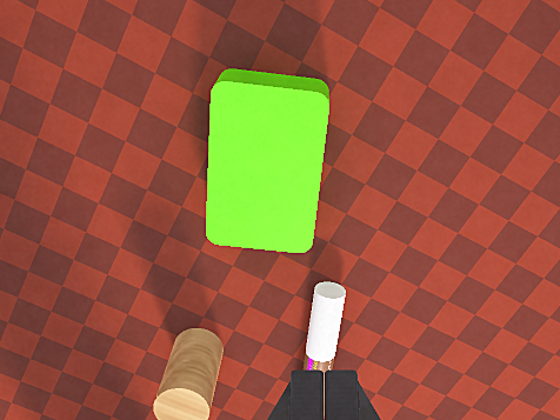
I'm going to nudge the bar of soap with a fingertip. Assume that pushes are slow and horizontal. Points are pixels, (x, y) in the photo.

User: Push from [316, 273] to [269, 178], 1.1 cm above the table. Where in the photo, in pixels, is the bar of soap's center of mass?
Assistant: [266, 163]

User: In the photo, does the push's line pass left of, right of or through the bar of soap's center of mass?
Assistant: Through it

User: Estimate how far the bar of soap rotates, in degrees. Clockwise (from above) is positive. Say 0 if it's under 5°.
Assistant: 0
